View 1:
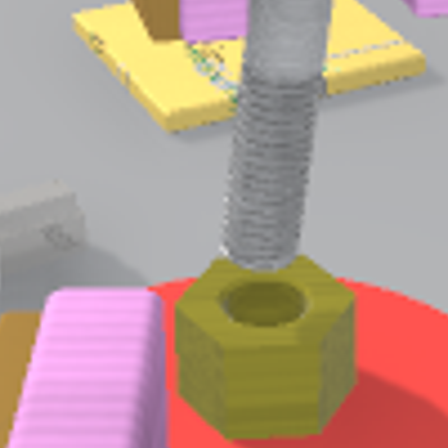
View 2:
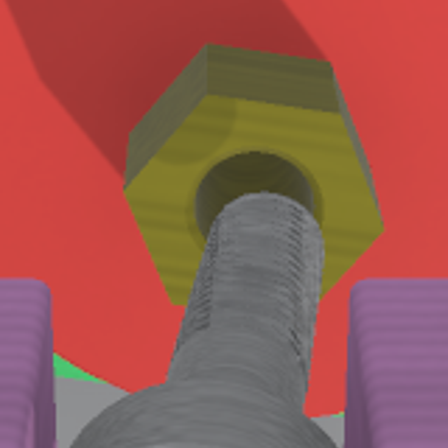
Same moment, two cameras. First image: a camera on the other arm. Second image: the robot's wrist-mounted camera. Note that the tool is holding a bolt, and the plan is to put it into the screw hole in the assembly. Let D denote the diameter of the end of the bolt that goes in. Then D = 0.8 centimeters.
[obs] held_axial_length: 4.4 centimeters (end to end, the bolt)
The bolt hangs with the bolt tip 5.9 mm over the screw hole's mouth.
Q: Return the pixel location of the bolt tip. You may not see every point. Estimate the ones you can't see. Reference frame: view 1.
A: (259, 250)
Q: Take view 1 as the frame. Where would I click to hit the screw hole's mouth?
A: (265, 299)
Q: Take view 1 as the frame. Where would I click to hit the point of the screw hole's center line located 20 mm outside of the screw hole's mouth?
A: (263, 125)
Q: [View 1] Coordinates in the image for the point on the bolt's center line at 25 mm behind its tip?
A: (287, 26)
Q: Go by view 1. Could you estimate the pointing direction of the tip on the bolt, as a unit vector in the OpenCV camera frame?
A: [-0.12, 0.86, 0.49]
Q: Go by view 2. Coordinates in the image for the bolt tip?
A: (266, 245)
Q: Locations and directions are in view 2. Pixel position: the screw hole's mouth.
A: (254, 211)
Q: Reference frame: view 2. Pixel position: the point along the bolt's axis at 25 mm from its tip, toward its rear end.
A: (230, 415)
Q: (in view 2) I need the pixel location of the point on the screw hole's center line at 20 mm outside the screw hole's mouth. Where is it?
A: (263, 342)
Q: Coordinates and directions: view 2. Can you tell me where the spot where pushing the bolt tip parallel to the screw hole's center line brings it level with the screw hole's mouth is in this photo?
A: (263, 210)
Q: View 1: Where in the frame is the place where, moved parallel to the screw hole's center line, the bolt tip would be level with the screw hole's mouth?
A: (259, 300)
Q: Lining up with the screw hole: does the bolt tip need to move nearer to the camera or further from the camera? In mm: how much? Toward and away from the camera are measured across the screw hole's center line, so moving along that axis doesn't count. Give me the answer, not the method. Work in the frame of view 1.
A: further, 0.1 mm
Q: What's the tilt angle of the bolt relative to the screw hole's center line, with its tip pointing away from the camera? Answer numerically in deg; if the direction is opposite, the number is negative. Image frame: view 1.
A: 1
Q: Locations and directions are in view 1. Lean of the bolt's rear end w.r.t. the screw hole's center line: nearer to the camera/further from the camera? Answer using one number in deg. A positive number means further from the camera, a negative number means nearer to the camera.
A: -1
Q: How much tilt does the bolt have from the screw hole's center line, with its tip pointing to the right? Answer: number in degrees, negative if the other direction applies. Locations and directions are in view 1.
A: -7
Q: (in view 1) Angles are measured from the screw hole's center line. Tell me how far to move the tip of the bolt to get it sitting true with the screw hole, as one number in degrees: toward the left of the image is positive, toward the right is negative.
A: -7°
